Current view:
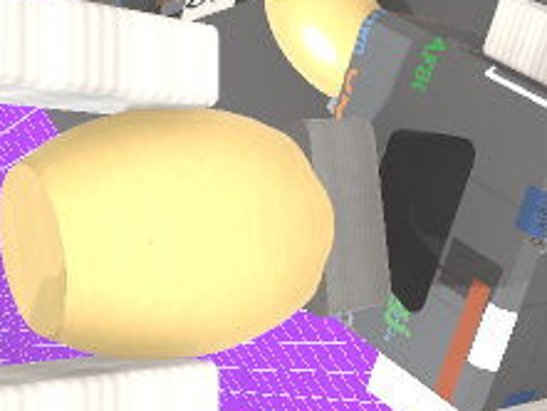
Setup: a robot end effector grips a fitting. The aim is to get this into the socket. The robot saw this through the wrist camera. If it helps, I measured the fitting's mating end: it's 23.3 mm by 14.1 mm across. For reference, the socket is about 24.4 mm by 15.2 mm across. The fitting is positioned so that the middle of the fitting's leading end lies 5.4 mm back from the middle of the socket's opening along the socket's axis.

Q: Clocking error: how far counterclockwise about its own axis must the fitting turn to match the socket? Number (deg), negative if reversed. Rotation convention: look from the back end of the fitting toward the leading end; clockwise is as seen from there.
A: -25

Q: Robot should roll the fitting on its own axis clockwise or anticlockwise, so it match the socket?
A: clockwise

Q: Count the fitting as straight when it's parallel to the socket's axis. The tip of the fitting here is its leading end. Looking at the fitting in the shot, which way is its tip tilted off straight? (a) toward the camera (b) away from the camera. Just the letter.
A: a

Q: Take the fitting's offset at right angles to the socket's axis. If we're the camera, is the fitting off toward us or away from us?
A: away from us

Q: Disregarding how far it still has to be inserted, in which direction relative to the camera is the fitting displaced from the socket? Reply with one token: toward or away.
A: away

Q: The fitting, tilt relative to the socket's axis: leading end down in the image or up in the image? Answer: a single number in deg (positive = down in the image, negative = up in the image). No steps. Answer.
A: -7

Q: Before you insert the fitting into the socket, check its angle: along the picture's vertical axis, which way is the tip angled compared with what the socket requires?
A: Up
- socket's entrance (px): (410, 209)
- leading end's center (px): (348, 212)
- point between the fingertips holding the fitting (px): (169, 233)
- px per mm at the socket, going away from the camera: 5.5
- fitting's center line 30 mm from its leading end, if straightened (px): (93, 207)
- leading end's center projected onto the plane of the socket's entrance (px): (383, 212)
